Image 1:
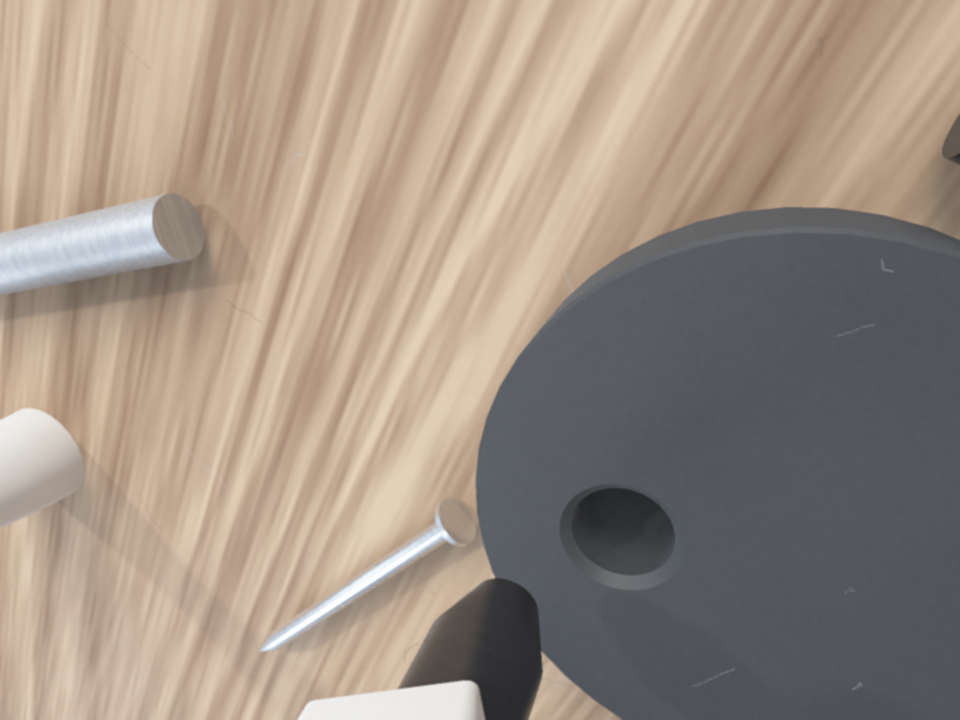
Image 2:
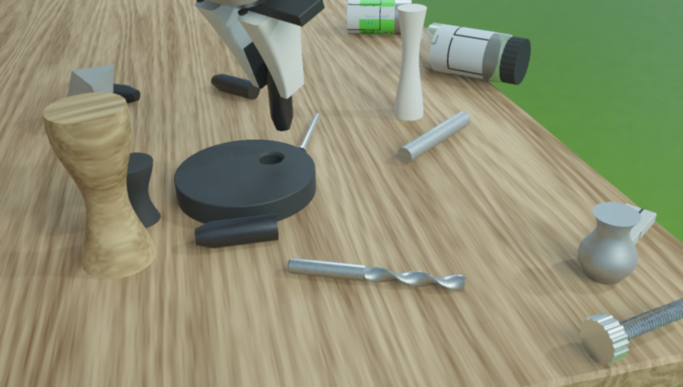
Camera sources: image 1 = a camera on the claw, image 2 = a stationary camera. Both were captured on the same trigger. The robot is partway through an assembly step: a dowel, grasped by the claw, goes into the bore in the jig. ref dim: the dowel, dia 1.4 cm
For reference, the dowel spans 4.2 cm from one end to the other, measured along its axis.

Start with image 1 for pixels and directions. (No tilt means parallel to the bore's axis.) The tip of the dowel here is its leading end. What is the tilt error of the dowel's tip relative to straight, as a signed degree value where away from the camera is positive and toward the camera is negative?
-2°
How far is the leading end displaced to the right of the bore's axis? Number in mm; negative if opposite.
-11
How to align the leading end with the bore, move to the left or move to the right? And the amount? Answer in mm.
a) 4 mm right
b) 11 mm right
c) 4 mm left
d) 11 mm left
b
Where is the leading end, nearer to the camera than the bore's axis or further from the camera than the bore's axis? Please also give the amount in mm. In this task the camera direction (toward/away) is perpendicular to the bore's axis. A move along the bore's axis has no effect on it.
Further, 5 mm
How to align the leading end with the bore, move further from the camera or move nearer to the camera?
Nearer
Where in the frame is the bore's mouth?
(620, 538)
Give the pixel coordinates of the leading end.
(505, 605)
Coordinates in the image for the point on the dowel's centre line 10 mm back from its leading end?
(479, 666)
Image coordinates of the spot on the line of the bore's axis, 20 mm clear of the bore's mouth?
(593, 641)
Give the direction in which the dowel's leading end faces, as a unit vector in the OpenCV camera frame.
[0.33, -0.39, 0.86]
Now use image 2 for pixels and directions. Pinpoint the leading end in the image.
(283, 128)
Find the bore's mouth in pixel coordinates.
(270, 157)
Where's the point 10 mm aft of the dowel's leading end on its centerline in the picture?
(281, 112)
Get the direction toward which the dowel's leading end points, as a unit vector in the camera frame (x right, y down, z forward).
[0.04, 0.87, 0.49]
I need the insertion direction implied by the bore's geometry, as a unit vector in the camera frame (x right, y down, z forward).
[0.02, 0.86, 0.51]
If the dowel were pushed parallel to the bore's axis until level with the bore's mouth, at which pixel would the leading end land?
(284, 150)
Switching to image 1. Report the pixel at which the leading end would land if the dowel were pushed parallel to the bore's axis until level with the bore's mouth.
(536, 537)
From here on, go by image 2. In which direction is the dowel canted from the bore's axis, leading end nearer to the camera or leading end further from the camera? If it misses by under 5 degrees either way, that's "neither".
neither
